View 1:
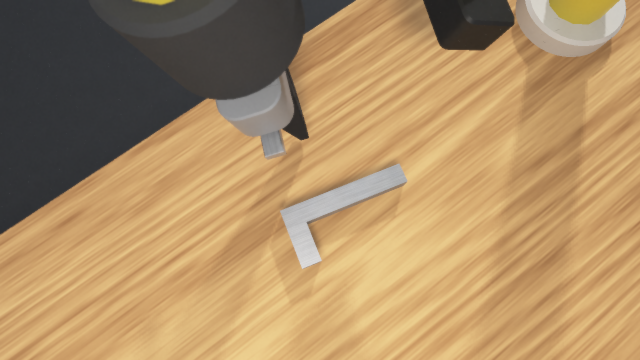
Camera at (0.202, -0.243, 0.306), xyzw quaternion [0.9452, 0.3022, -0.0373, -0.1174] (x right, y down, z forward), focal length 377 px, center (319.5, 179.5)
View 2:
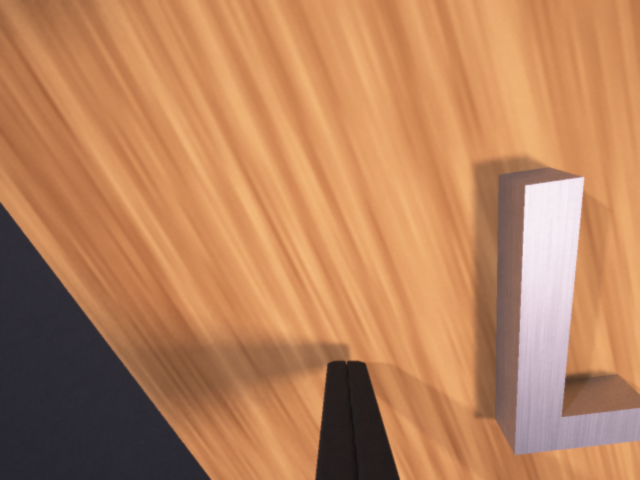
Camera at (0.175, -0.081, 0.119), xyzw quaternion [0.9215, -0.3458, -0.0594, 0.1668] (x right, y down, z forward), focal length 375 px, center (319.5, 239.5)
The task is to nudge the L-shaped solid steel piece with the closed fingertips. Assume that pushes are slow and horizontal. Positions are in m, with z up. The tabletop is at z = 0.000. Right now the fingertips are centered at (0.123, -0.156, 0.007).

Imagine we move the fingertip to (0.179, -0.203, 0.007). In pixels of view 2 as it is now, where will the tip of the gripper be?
(545, 362)

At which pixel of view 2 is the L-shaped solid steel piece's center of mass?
(545, 344)

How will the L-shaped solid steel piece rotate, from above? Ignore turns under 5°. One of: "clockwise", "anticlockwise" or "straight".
anticlockwise

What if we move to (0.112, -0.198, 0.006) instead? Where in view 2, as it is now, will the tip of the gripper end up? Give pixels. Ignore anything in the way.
(391, 444)
